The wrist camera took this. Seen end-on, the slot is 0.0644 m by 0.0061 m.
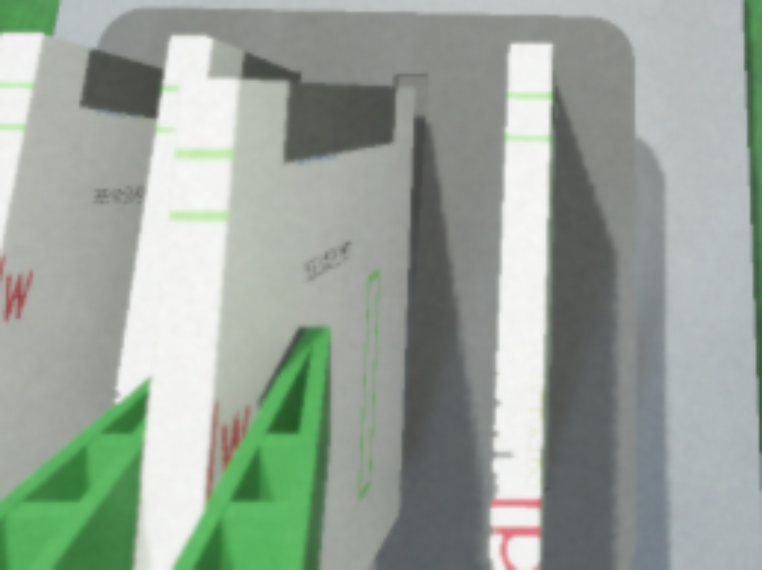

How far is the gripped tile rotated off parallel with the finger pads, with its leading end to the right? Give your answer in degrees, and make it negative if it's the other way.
4
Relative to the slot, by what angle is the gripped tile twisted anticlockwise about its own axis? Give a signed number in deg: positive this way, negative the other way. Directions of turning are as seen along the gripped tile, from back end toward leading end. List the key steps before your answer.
Across its leading end, its midline runs from (381, 513) to (399, 87)
Matched to the slot, that would run from (377, 512) to (402, 87)
So it's rolled about 1° anticlockwise
So: 1
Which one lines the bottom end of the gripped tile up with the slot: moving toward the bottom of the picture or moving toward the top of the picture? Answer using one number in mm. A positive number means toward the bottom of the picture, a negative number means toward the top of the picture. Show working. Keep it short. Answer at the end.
Leading end at (390, 289), slot at (398, 269)
Gap along the axis ≈ 5.9 mm
Pushed straight in, it lands at (396, 285)
Its miss has a component of 16.9 px toward the bottom of the picture
Scale that way ≈ 6.46 px/mm
Offset = 16.9 / 6.46 = 2.6 mm
So: -2.6
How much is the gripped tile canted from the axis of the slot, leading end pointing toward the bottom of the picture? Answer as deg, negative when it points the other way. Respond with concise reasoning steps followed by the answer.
Leading end at (390, 289)
50 mm back along its center line: (286, 370)
If it were straight, that would be at (319, 331)
The difference has a component of 38.9 px toward the bottom of the picture
At about 9.72 px/mm, that's 38.9 / 9.72 = 4.0 mm
Its back end leans asin(4.0 / 50) = 5° that way, so its leading end points toward the top of the picture
So: -5
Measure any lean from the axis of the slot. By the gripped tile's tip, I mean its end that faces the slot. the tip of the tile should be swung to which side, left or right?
left
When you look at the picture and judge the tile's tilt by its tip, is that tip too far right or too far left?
The tip is too far right.
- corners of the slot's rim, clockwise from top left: (395, 74), (429, 75), (401, 490), (362, 489)
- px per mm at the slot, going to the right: 5.9
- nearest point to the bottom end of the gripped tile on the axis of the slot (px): (392, 271)
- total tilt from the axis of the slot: 6 deg
